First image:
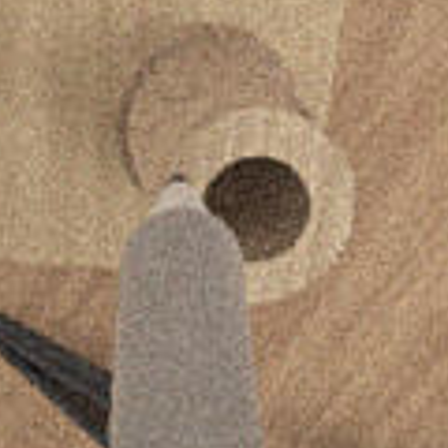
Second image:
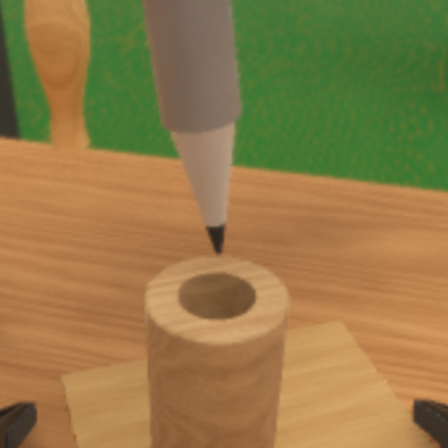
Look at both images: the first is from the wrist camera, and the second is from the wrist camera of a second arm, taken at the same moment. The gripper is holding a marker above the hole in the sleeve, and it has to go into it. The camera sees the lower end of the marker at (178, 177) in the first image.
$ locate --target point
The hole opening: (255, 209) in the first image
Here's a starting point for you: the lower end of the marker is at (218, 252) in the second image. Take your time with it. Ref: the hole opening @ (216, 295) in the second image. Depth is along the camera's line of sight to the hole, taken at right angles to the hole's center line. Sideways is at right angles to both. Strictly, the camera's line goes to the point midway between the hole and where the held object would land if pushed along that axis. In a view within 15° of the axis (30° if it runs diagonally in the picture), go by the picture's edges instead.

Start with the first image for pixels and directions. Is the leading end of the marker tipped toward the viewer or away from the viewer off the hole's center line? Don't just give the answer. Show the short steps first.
Leading end at (178, 177)
50 mm back along its center line: (183, 365)
If it were straight, that would be at (232, 313)
The difference has a component of 28.6 px away from the viewer
At about 9.8 px/mm, that's 28.6 / 9.8 = 2.9 mm
Its rear end leans asin(2.9 / 50) = 3° that way, so its leading end points toward the viewer
Answer: Toward
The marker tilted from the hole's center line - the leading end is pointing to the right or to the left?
Right
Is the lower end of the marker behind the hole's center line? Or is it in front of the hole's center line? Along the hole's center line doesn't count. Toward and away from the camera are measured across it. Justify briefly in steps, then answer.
The first image: leading end at (178, 177), hole at (255, 209)
The second image: leading end at (218, 252), hole at (216, 295)
Let g be the gap along the axis, d the offset away from the first image's camera, and s the offset to the right in the first image
s ≈ -6.9 mm
In the first image it looks -8.1 mm out along the axis: 0.31 g + 0.95 d + 0.05 s = -8.1
In the second image it looks 8.0 mm out along the axis: 0.8 g - 0.46 d - 0.38 s = 8.0
Solving: g = 1.7 mm, d = -8.7 mm
Answer: In front
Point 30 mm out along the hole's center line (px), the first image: (296, 285)
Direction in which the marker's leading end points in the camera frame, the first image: [0.09, -0.49, 0.87]
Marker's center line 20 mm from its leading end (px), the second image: (206, 152)
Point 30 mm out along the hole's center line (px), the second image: (221, 136)
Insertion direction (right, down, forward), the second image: [0.00, 0.78, 0.62]
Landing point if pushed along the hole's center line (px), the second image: (218, 259)
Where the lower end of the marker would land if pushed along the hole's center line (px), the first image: (176, 174)
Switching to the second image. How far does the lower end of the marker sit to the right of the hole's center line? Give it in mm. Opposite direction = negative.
0.2
